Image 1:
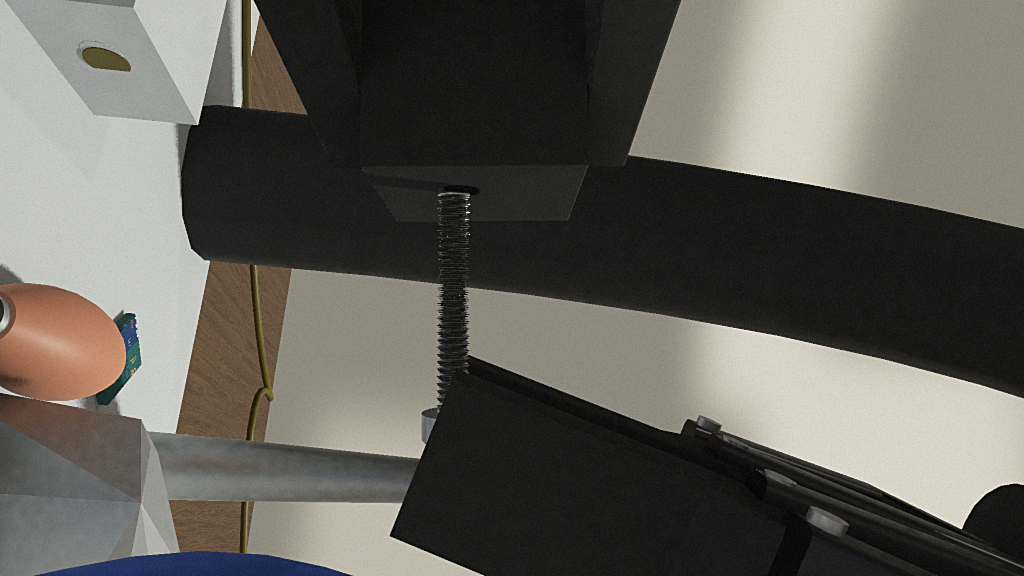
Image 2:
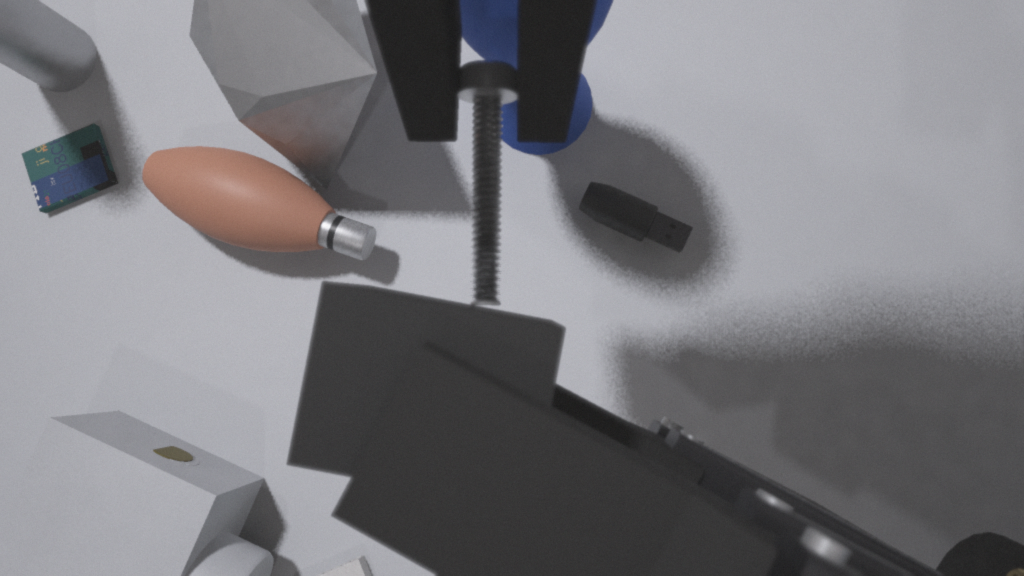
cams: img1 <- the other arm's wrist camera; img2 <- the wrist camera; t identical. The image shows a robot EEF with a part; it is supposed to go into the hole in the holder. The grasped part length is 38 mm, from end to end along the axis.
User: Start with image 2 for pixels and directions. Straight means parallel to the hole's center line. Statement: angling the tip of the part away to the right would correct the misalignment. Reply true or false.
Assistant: false
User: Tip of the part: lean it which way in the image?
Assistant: Left
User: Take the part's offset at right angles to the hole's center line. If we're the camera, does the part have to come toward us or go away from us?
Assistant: toward us
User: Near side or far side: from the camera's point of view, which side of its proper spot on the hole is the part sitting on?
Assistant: Far side
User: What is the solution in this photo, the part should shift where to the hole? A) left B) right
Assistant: A
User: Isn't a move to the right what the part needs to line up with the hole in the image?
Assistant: No
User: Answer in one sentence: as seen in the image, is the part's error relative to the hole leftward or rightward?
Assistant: Its error is rightward.
